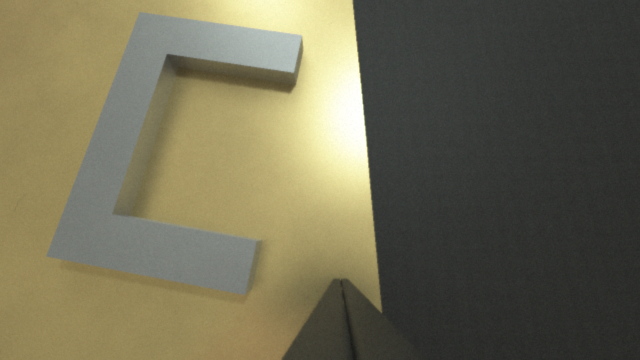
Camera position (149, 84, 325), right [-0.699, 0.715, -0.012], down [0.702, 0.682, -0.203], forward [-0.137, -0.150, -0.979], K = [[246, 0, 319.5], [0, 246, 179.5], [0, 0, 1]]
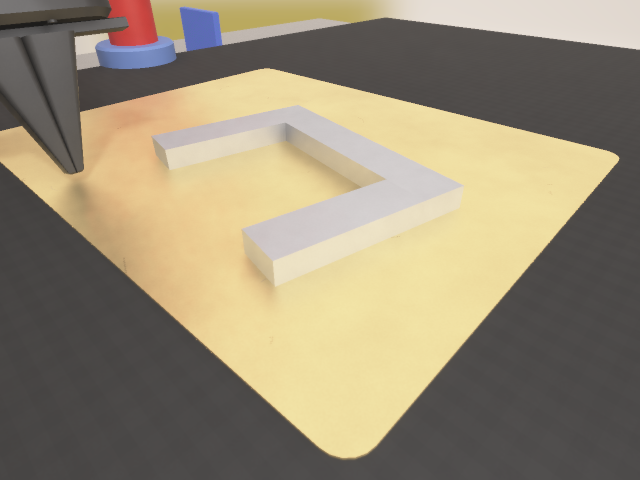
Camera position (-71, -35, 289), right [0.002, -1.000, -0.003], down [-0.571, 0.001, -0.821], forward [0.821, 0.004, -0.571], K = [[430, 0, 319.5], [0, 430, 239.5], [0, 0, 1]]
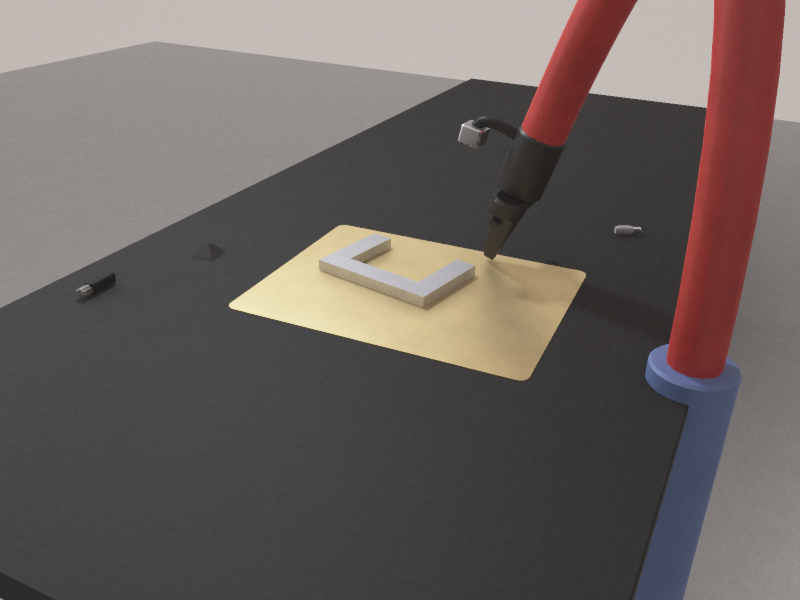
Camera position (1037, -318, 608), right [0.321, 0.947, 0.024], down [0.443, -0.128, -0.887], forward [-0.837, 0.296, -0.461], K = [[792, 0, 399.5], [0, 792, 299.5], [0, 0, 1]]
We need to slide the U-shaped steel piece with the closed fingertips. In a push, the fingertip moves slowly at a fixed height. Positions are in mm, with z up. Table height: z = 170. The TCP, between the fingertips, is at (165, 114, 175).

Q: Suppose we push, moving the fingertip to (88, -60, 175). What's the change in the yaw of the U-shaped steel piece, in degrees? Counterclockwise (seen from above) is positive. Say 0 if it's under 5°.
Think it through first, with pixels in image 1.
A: The push goes from (340, 289) to (238, 26).
In image 1, it goes mostly up.
The center of mass is at (170, 136).
The push's line passes right of the center of mass.
Pushing up, right of the center of mass, turns it counterclockwise.
Answer: 21
